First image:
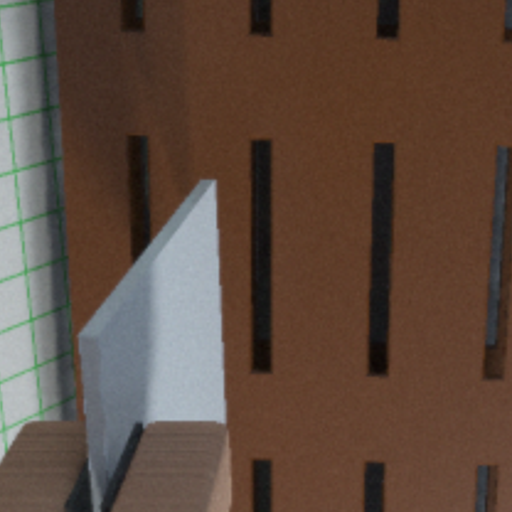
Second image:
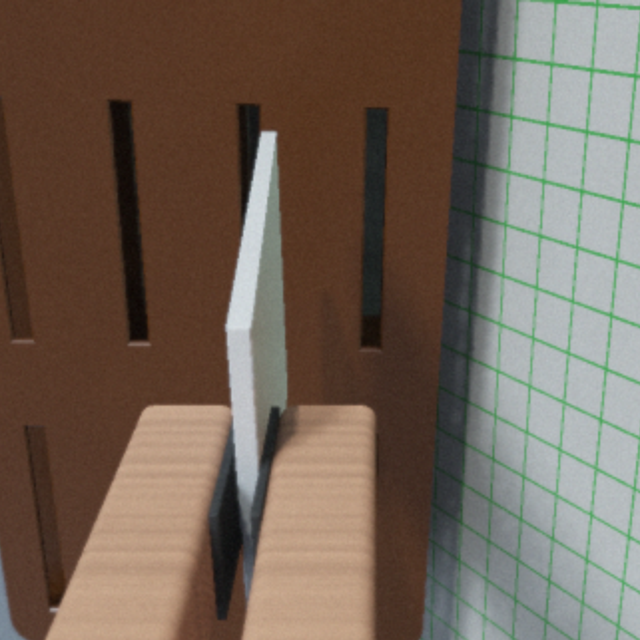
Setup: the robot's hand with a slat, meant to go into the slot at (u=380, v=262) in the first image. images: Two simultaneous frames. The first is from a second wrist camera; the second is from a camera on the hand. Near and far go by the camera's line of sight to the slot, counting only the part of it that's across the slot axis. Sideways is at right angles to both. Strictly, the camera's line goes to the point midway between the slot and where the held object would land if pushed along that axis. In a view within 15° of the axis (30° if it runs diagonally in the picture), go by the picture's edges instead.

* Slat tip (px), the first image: (214, 304)
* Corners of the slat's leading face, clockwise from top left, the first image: (201, 179), (215, 179), (225, 422), (213, 422)
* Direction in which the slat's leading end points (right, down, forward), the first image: [0.05, -0.36, 0.93]
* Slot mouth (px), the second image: (129, 229)
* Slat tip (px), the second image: (275, 266)
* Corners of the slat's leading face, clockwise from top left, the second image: (261, 131), (276, 131), (287, 386), (274, 386)
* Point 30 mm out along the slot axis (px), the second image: (97, 277)
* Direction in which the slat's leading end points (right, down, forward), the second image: [-0.05, -0.50, 0.87]
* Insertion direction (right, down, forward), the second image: [0.00, -0.49, 0.87]
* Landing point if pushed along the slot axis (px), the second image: (285, 226)
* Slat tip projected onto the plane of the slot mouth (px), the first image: (228, 266)

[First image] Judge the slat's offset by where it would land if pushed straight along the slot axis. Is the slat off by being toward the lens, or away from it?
Away from the lens, 7 mm.

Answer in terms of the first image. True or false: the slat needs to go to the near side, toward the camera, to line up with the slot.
True

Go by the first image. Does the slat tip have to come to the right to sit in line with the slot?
Yes

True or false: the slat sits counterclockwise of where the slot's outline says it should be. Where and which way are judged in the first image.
True.

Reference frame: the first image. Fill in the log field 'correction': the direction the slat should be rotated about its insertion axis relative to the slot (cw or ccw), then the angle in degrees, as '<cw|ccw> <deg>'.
cw 1.6

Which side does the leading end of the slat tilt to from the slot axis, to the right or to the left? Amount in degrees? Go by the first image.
Right, 2.9 deg

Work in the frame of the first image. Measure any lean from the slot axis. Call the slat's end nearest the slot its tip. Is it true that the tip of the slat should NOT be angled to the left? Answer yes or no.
no
